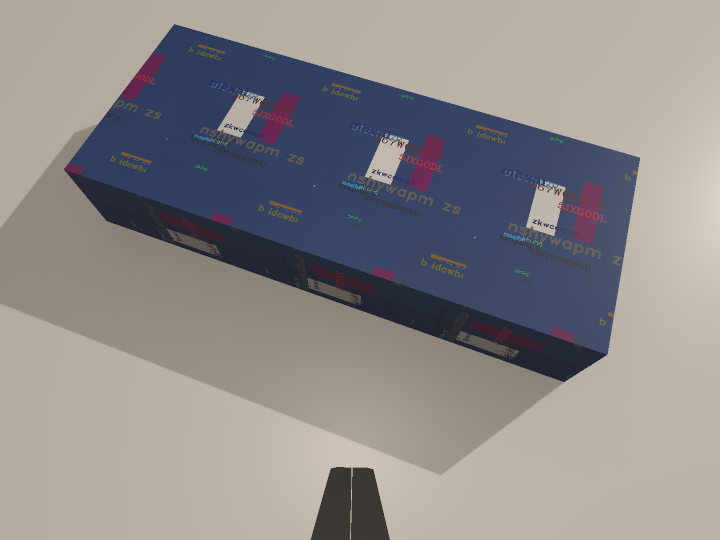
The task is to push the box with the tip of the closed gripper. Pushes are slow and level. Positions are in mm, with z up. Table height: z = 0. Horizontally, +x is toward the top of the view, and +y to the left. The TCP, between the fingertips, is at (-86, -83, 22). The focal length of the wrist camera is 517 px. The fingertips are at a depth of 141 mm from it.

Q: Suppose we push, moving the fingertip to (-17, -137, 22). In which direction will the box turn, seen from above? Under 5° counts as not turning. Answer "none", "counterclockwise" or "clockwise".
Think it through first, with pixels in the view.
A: The push goes from (351, 472) to (515, 250).
In the view, it goes mostly up.
The center of mass is at (356, 191). Projected to the push's height, it's at (356, 181).
The push's line passes right of the center of mass.
Pushing up, right of the center of mass, turns it counterclockwise.
Answer: counterclockwise
